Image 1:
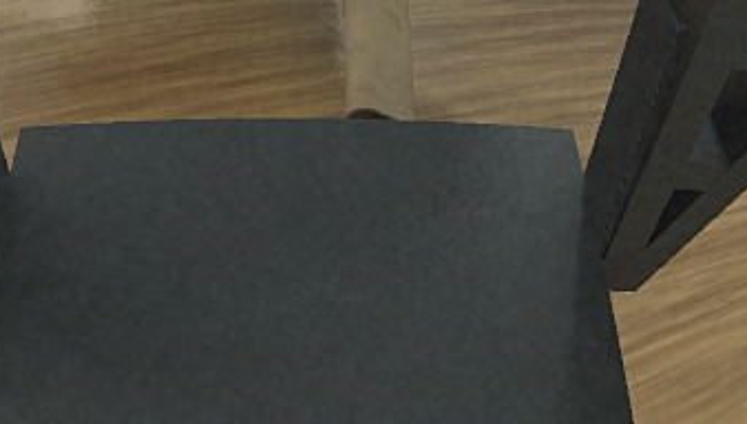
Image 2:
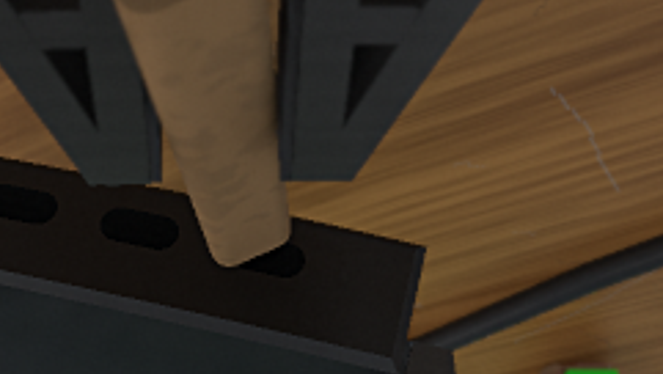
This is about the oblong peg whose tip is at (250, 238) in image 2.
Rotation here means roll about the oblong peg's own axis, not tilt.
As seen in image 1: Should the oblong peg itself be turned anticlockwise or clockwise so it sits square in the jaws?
anticlockwise
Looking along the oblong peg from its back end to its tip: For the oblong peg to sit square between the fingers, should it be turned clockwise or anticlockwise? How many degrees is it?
clockwise, 23 degrees
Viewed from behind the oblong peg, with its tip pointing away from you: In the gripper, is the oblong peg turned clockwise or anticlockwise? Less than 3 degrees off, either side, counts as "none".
anticlockwise
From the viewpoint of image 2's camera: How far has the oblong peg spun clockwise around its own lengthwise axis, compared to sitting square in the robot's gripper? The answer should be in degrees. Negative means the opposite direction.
-23
